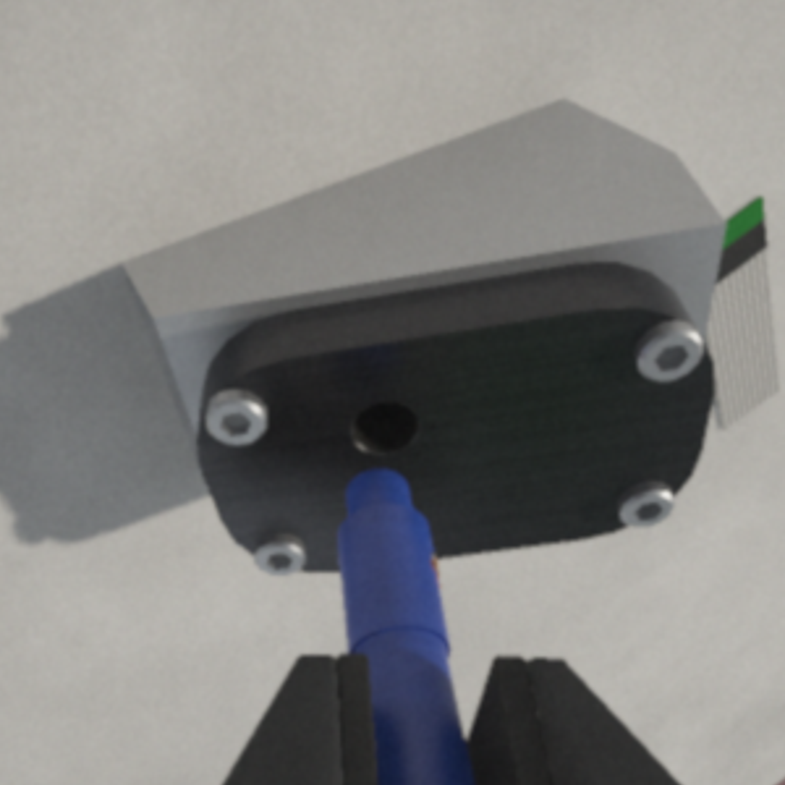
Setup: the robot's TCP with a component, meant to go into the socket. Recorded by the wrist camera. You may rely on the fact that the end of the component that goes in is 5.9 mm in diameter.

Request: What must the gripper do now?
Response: Swing the component's tail end 3° toward the viewer, pivoting on its leading end. Shift the component 1.5 mm to the right. Then push it straight in.
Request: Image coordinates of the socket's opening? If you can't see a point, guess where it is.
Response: [385, 429]
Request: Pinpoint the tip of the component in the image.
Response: [376, 490]
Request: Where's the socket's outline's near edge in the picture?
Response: [382, 403]
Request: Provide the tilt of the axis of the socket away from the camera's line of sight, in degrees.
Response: 41°
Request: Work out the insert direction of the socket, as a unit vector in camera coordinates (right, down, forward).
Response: [-0.03, -0.72, 0.69]
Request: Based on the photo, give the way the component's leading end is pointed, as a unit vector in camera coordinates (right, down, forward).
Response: [-0.06, -0.75, 0.66]
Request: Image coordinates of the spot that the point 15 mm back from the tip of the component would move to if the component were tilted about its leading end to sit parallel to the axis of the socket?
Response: [390, 617]
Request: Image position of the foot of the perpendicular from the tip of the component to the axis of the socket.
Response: [392, 490]
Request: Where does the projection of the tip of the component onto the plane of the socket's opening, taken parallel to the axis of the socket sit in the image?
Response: [370, 429]
